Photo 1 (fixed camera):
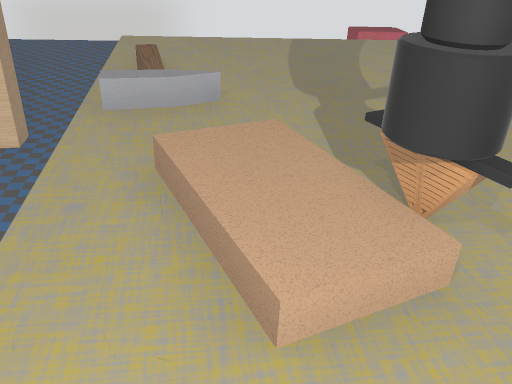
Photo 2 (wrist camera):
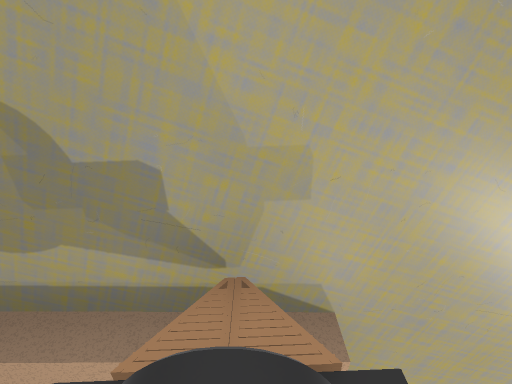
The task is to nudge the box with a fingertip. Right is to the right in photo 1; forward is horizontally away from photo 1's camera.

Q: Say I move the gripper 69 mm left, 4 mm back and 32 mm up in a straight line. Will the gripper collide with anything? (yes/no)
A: yes
